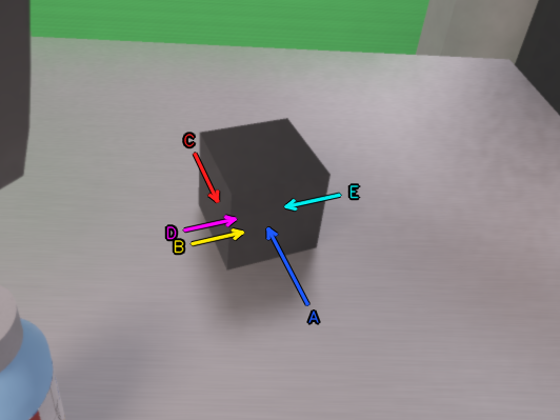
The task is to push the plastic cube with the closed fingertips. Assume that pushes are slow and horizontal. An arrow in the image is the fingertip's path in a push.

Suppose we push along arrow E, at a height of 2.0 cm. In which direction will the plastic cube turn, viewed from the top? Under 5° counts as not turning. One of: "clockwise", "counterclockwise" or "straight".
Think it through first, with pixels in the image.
The push goes from (339, 195) to (286, 206).
In the image, it goes mostly left.
The center of mass is at (258, 190). Projected to the push's height, it's at (257, 200).
The push's line passes below the center of mass.
Pushing left, below the center of mass, turns it clockwise.
Answer: clockwise
